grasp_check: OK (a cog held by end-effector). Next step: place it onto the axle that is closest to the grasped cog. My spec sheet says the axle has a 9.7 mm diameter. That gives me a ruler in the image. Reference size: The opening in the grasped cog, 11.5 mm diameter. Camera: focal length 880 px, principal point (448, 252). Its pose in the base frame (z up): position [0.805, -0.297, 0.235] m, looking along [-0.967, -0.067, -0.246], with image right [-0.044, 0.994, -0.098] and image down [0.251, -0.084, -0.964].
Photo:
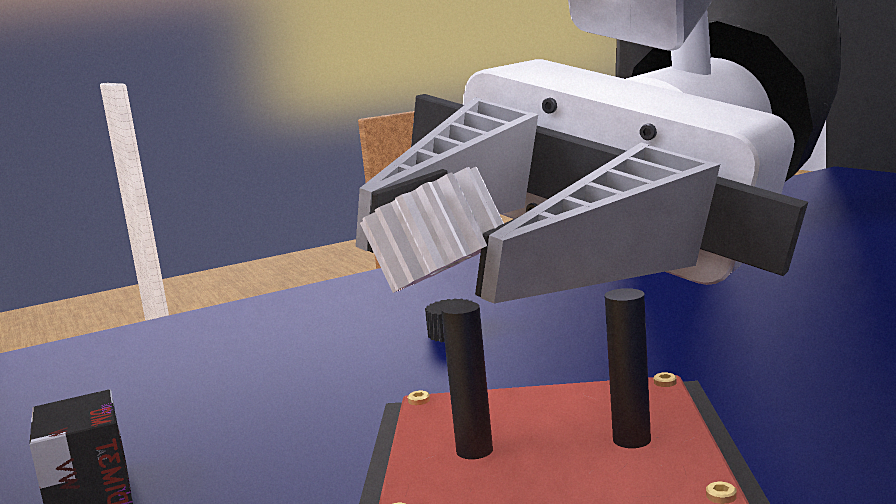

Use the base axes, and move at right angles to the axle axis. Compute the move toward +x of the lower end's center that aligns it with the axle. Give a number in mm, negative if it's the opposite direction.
-4
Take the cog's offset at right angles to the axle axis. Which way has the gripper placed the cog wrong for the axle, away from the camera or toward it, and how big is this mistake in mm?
Toward the camera, 4 mm.
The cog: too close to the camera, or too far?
Too close
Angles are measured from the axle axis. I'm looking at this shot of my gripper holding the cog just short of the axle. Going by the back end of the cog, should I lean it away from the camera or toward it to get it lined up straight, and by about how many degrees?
Toward the camera, 17.2°
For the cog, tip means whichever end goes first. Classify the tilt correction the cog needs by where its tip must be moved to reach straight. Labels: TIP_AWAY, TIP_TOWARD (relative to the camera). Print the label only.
TIP_AWAY
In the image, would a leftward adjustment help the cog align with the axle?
No
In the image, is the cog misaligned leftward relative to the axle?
Yes
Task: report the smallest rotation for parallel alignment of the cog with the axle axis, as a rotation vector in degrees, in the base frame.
[-21, 15, 0]
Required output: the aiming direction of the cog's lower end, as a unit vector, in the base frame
[0.26, 0.36, -0.90]
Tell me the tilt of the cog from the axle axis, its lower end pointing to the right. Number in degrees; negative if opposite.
19.8
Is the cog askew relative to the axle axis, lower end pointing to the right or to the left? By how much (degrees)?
19.8° right
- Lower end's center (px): (451, 264)
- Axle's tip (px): (460, 307)
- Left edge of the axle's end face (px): (441, 309)
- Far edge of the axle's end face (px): (459, 301)
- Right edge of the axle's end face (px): (479, 305)
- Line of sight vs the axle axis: 72.1°
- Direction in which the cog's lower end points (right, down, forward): [0.43, 0.90, -0.05]
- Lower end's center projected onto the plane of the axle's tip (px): (456, 313)
